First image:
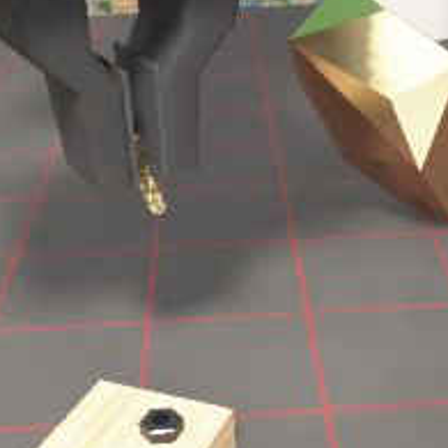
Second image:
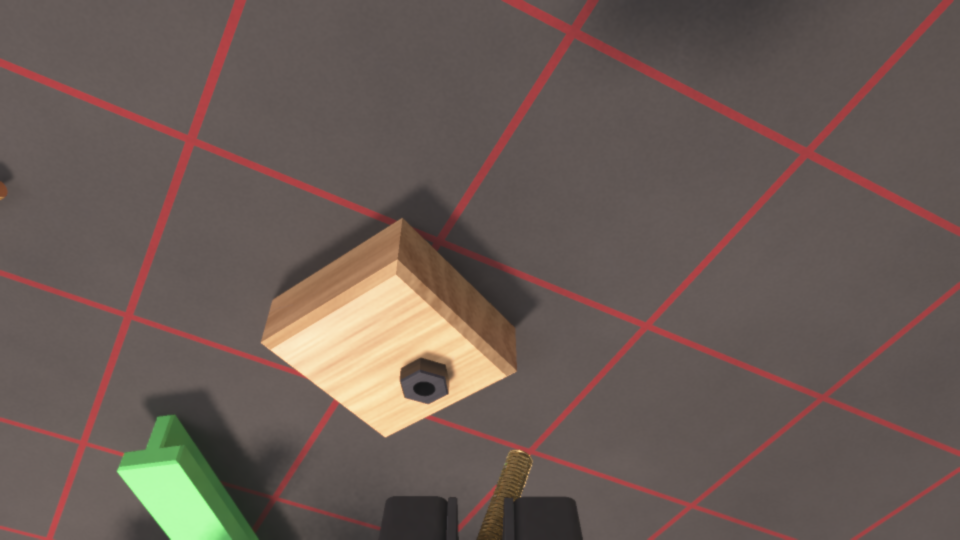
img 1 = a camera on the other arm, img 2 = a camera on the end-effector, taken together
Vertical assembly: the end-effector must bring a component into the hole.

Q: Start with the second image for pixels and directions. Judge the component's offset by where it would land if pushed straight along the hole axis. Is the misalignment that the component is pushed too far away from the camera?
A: No
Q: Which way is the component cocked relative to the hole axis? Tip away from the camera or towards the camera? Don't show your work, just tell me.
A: towards
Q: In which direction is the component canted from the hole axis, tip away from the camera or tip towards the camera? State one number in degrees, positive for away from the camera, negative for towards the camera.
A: -3
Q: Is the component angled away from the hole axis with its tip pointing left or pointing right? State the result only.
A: right
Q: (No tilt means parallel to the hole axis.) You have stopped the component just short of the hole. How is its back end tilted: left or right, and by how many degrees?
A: Left, 19°
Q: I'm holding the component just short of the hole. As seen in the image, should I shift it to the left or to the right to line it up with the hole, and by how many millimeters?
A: To the left, 17.2 mm
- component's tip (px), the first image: (158, 209)
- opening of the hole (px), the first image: (160, 419)
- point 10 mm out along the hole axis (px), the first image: (156, 385)
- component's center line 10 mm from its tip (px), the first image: (143, 176)
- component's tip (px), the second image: (520, 457)
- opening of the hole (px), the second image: (424, 388)
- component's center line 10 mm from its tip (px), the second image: (500, 513)
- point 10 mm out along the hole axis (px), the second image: (421, 426)
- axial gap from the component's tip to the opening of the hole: 39.1 mm
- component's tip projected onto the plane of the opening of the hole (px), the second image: (513, 284)
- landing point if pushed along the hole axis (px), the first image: (173, 341)
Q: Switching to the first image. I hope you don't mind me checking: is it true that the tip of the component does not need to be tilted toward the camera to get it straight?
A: No
